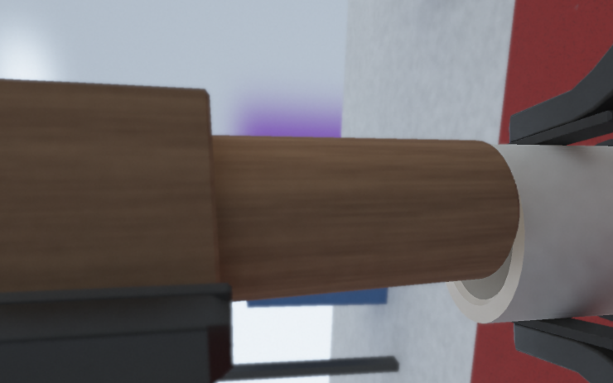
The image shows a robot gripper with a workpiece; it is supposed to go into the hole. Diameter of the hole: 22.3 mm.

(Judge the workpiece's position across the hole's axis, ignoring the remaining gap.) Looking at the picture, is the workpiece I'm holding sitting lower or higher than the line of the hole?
higher

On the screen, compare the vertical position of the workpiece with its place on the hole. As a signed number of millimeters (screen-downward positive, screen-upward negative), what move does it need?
+3.8 mm

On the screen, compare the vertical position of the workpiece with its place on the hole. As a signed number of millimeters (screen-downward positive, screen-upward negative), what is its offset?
-3.8 mm

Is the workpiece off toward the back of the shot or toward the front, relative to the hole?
Toward the front

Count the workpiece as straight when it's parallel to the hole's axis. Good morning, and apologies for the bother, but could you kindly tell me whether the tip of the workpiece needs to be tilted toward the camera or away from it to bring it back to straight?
Toward

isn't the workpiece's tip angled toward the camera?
no
